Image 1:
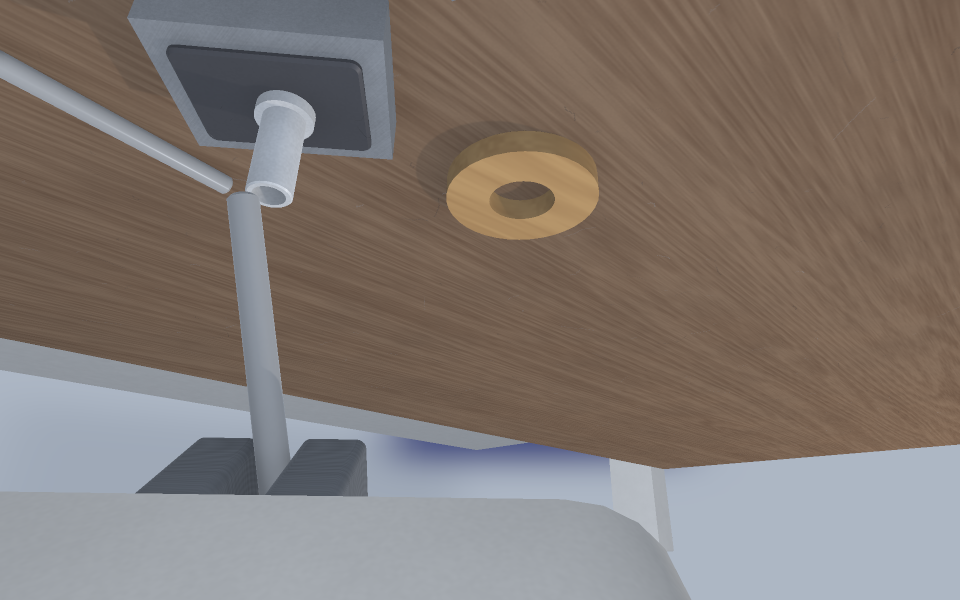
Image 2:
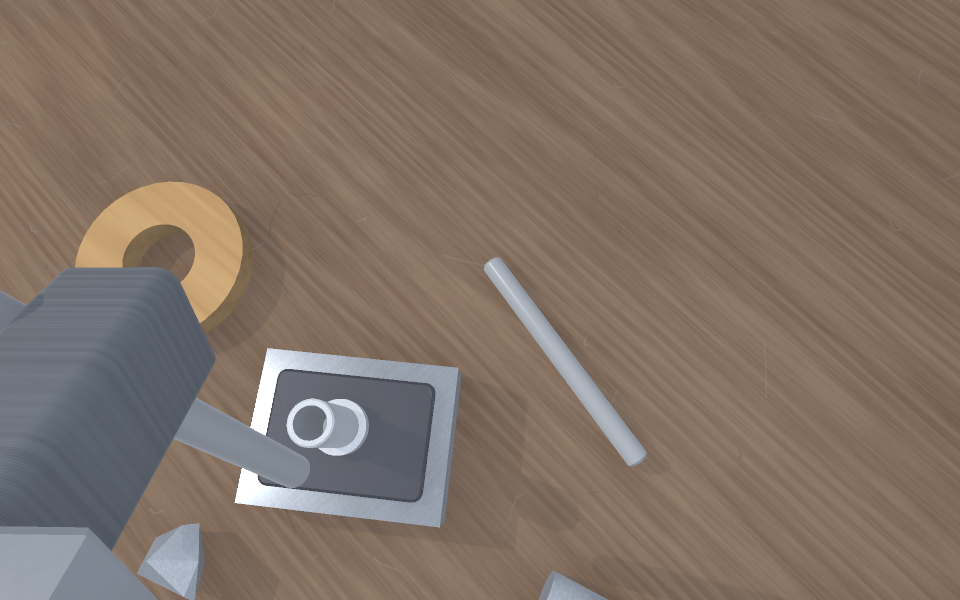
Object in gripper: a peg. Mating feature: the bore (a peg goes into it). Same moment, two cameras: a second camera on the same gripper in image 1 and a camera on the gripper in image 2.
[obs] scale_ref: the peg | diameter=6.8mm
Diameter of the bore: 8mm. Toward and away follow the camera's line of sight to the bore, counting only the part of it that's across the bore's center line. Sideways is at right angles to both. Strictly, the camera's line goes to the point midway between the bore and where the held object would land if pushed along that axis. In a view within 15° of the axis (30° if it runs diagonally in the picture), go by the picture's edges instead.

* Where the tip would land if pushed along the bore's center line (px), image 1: (249, 168)
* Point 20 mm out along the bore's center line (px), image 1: (254, 267)
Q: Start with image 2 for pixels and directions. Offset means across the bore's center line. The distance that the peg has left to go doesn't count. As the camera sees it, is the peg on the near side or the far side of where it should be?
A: the near side
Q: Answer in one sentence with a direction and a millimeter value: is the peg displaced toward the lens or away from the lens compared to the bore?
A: It is displaced 1 mm toward the lens.
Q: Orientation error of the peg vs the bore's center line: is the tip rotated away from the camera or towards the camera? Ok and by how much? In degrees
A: 11 deg towards
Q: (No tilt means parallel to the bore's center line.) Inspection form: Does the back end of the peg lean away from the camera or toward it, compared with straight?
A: The back end leans 11° away from the camera.
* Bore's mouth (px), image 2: (309, 422)
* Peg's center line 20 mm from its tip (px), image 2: (242, 446)
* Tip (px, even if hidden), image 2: (297, 472)
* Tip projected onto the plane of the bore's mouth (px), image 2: (308, 471)
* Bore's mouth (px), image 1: (268, 195)
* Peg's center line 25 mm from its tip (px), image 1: (255, 305)
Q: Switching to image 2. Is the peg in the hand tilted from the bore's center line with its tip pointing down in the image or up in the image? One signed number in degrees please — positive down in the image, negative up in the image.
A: 15
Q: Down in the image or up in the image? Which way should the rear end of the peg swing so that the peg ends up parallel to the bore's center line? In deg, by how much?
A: 15 deg down
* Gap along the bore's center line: 7 mm
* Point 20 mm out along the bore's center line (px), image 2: (275, 418)
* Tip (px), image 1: (242, 195)
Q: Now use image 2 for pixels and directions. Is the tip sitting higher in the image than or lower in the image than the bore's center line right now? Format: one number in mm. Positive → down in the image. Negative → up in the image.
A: 11
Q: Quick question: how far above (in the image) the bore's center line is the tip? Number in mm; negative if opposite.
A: -11
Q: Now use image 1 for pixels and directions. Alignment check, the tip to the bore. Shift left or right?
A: Right
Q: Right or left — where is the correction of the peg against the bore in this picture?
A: Right
